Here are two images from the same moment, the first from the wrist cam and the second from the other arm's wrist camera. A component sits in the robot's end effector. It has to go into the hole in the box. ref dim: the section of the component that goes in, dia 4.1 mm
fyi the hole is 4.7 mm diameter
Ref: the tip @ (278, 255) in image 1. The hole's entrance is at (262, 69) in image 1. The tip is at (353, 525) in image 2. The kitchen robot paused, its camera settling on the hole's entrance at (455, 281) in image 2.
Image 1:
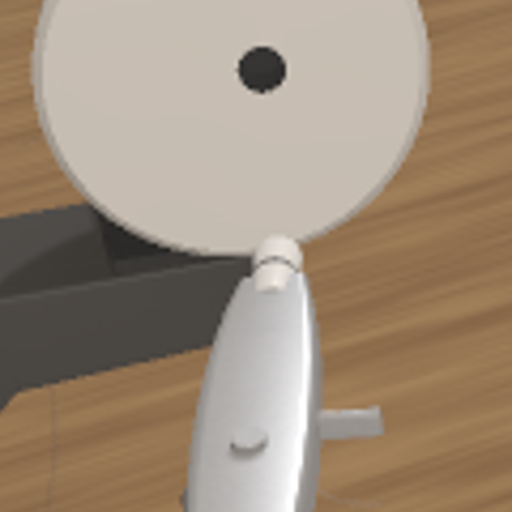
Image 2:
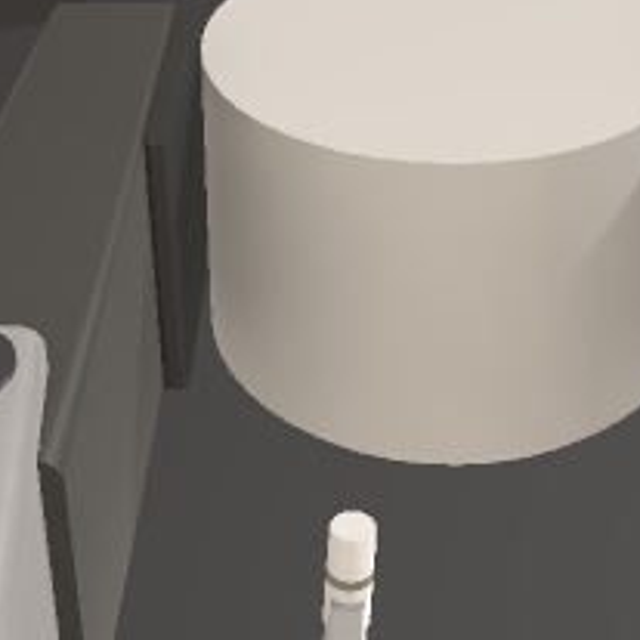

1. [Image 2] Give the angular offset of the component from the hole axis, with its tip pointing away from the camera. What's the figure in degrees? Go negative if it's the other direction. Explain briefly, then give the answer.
Tip at (353, 525)
10 mm back along its center line: (345, 629)
If it were straight, that would be at (354, 620)
The difference has a component of 9.3 px closer to the camera
At about 9.3 px/mm, that's 9.3 / 9.3 = 1.0 mm
Its tail end leans asin(1.0 / 10) = 6° that way, so its tip points farther from the camera
Final answer: 6

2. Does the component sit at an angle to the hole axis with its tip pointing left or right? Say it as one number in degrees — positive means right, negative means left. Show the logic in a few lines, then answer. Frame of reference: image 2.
Tip at (353, 525)
10 mm back along its center line: (345, 629)
If it were straight, that would be at (354, 620)
The difference has a component of 8.4 px left
At about 11.33 px/mm, that's 8.4 / 11.33 = 0.7 mm
Its tail end leans asin(0.7 / 10) = 4° that way, so its tip points right
Final answer: 4
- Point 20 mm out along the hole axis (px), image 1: (268, 145)
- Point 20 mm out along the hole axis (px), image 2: (454, 484)
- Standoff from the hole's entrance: 24.0 mm
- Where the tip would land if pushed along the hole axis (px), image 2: (349, 284)
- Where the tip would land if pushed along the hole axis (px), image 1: (270, 155)
